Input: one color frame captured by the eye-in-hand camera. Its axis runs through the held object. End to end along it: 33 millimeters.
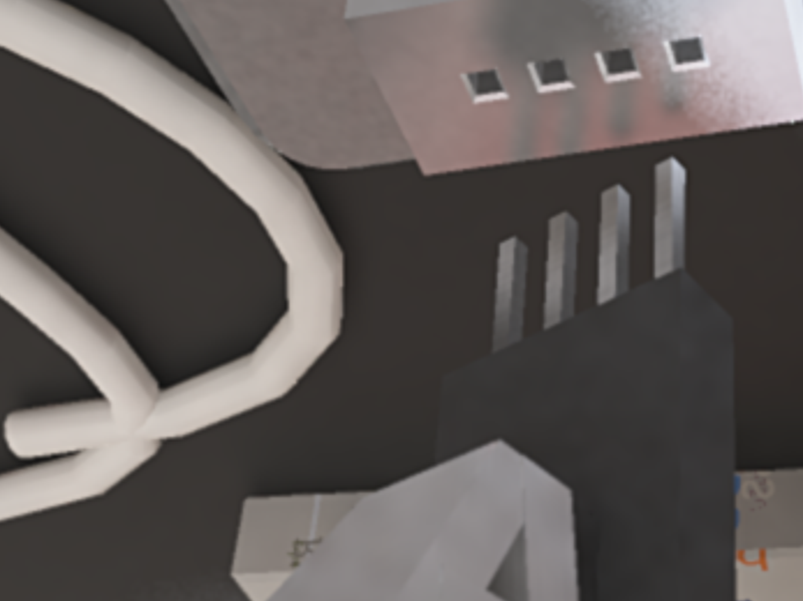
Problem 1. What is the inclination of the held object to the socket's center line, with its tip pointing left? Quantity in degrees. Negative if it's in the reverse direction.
1
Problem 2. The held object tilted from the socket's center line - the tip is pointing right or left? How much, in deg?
1° left
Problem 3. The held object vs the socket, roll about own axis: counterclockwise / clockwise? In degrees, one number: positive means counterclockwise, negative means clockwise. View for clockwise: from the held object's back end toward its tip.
22
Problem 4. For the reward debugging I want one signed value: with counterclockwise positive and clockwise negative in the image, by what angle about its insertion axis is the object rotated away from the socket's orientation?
22°
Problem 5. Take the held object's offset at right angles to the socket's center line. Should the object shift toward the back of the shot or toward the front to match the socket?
Toward the front
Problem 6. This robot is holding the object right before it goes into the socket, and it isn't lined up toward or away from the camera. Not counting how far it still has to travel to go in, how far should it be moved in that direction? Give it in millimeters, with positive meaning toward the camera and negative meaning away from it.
+7.2 mm
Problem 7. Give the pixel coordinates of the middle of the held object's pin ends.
(589, 208)
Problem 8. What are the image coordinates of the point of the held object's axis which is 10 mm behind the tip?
(583, 357)
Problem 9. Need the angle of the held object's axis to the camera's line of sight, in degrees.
47
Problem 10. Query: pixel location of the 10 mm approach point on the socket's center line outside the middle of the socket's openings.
(573, 222)
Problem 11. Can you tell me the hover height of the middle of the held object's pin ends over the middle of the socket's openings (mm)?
2.3
